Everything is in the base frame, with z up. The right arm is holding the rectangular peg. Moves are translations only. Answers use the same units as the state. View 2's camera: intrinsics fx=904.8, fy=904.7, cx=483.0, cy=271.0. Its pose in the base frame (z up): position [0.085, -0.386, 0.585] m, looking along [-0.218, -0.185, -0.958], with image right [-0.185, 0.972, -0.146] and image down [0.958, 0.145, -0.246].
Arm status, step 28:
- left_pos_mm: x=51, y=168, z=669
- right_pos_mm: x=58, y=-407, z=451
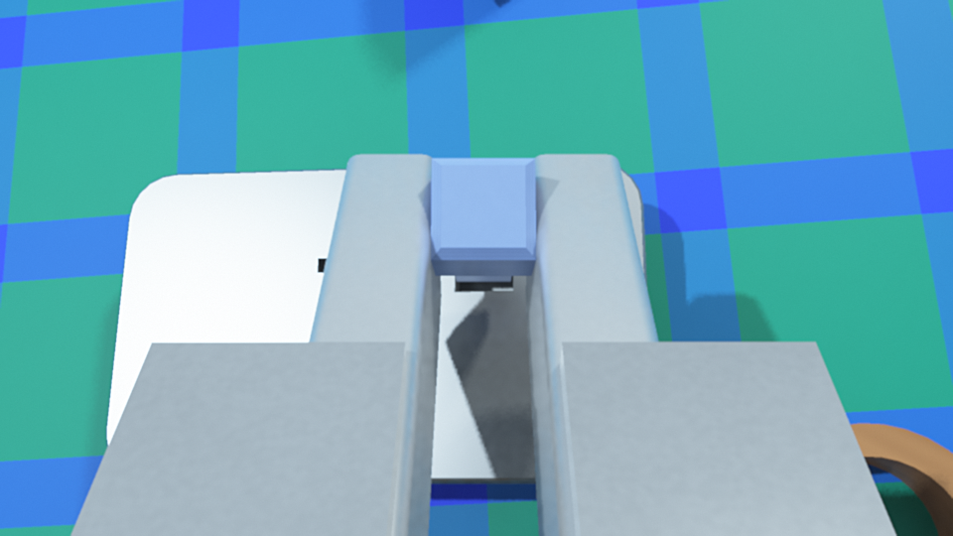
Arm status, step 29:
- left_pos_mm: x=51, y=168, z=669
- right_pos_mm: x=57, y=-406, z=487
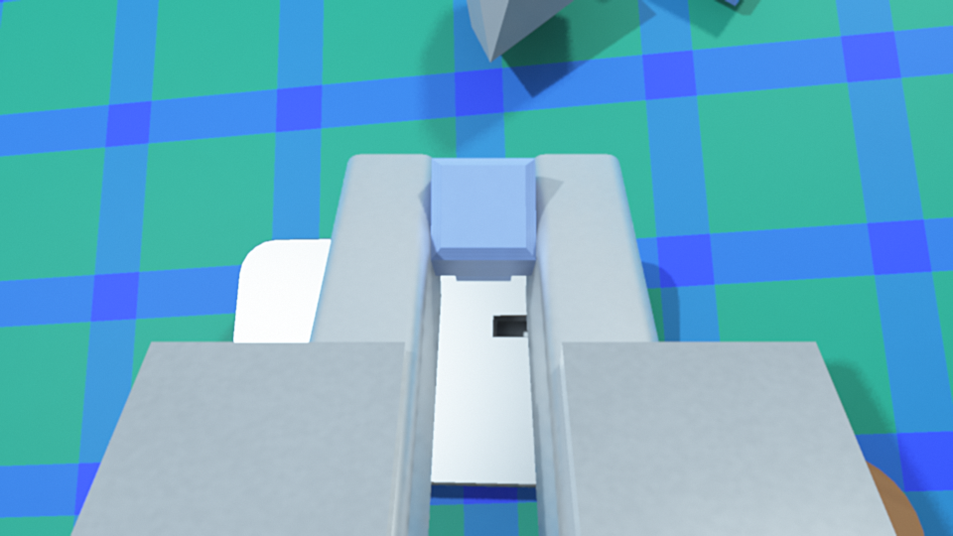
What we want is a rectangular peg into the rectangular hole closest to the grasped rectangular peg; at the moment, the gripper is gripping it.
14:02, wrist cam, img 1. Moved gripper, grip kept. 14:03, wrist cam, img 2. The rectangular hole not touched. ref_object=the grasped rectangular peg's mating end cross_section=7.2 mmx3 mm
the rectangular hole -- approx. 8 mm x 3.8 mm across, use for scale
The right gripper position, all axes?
x=57, y=-406, z=487
